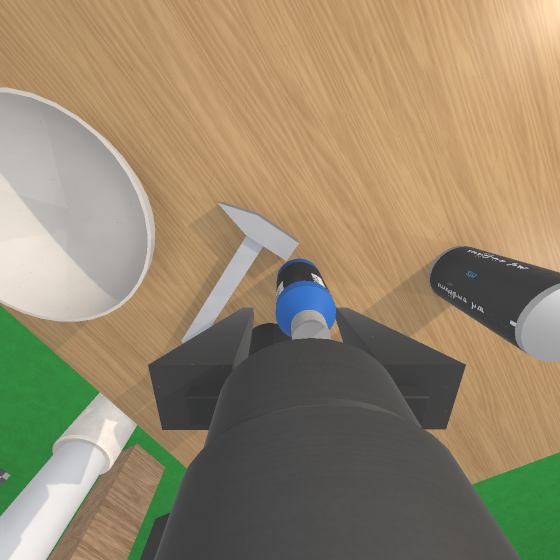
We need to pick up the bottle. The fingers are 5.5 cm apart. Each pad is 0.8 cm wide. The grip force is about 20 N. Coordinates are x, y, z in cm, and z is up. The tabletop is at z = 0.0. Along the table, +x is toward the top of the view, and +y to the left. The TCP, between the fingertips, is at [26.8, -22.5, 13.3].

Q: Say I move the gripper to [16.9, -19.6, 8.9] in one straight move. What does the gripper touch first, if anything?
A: The bottle
